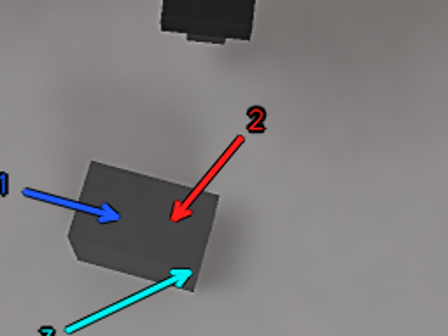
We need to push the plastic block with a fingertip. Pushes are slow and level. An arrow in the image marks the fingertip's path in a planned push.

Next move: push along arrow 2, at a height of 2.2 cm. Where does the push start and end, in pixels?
From (240, 138) to (174, 218)

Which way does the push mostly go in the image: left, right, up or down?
down

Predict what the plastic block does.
It slides, and turns clockwise by about 40° (seen from above).
